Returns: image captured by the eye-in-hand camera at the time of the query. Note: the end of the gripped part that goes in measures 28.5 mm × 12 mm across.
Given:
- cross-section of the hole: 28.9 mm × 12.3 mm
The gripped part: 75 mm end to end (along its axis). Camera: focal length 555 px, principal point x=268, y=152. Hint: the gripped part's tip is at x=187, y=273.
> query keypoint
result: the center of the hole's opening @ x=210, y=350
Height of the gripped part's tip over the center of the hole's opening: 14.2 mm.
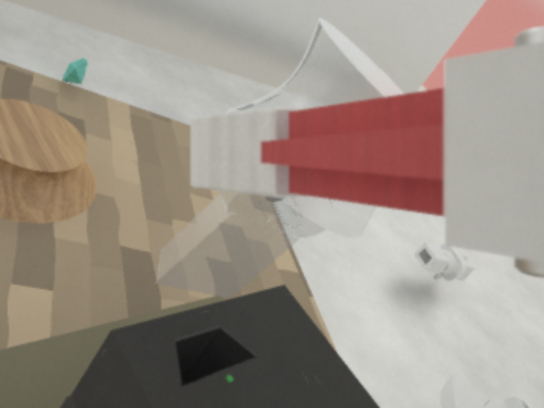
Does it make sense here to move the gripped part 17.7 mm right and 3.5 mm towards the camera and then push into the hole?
Not yet. Tilt the gripped part's top 13 degrees left and 6 degrees towards the camera, pivoting on its lower end. Twist it 13 degrees counterclockwise, as seen from its top. Then make that move, and slide it straight in.
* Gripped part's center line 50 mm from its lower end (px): x=316, y=159
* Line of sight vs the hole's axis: 47 degrees
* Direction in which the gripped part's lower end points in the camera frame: [-0.70, 0.65, 0.31]
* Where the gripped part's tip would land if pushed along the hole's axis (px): x=166, y=306
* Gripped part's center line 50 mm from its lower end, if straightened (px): x=279, y=135
